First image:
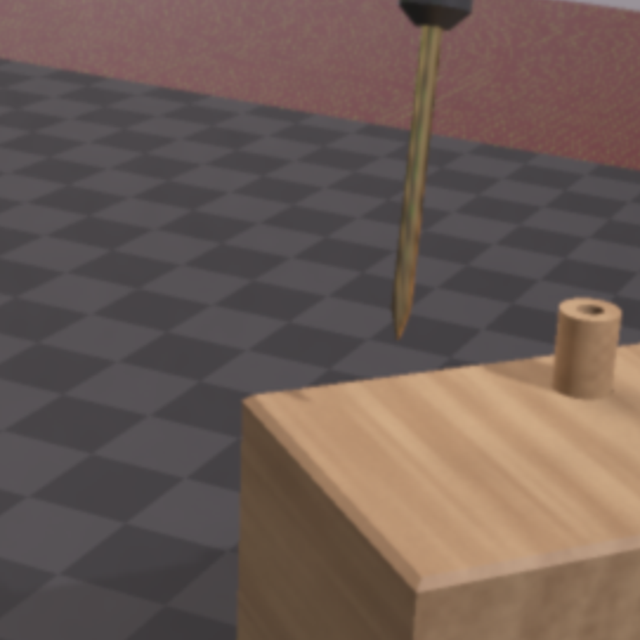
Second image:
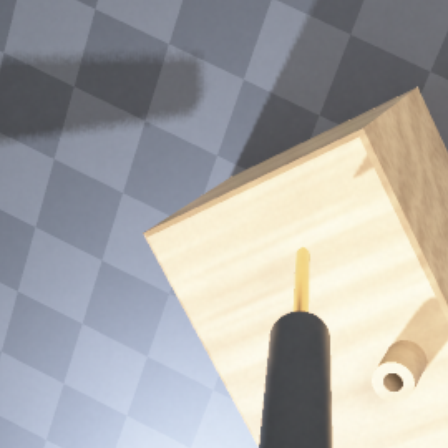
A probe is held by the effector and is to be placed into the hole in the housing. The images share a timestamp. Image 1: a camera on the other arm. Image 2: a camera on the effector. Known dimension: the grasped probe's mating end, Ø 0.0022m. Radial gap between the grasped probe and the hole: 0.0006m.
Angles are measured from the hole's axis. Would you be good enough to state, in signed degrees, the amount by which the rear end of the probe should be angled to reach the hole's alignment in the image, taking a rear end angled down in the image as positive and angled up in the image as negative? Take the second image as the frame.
-3°
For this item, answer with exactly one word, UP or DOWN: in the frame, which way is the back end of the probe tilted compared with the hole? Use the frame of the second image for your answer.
DOWN
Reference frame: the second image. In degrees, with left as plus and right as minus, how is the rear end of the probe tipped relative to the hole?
-17°
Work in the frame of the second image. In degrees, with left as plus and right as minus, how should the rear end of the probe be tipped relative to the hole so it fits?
+17°
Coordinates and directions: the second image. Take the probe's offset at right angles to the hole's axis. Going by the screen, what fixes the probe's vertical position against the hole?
Bring it lower
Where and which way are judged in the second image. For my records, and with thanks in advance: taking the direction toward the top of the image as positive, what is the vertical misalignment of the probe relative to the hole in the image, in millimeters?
+22 mm
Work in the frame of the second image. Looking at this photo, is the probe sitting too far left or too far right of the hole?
It's sitting too far left.
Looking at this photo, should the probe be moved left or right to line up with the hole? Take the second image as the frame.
It should be moved right.
